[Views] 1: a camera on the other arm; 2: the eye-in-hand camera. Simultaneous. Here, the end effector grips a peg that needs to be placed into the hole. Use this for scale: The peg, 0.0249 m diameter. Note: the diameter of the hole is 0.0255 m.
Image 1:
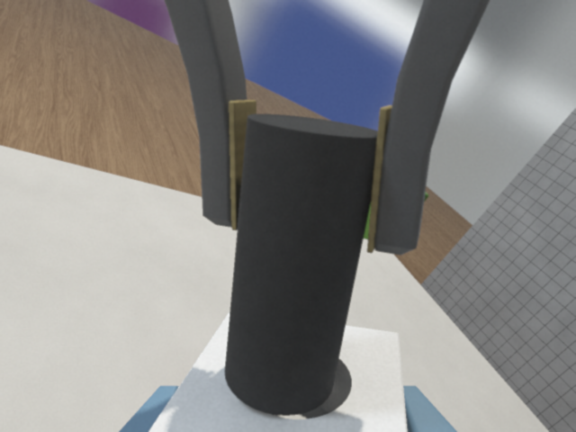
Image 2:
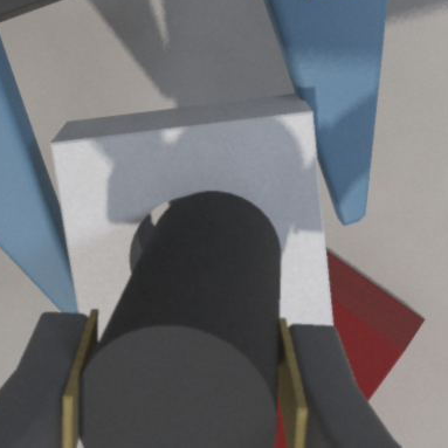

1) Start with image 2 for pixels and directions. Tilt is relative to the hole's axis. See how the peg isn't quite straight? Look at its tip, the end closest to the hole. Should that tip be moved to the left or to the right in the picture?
Left
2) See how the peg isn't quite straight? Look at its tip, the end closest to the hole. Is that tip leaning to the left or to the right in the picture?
Right
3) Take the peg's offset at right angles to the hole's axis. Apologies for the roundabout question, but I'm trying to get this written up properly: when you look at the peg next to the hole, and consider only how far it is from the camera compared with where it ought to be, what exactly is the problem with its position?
It's too close to the camera
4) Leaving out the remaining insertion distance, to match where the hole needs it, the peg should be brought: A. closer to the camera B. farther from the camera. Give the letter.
B
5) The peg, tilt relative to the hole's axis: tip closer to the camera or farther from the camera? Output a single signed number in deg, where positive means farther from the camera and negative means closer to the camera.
0
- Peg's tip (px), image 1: (279, 371)
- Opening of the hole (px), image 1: (296, 375)
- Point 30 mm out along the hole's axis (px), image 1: (301, 255)
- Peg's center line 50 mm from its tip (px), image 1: (311, 155)
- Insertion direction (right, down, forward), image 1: [-0.03, 0.95, 0.30]
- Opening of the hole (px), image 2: (196, 260)
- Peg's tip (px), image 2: (214, 254)
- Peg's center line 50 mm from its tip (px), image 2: (180, 395)
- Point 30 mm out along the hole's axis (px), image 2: (194, 331)
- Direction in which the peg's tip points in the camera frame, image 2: [0.14, -0.22, 0.97]
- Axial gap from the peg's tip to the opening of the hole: 1.4 mm
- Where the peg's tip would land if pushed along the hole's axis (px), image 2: (214, 251)
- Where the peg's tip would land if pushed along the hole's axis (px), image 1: (279, 376)
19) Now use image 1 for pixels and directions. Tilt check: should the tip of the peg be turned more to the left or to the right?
right
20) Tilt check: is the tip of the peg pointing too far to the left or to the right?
left
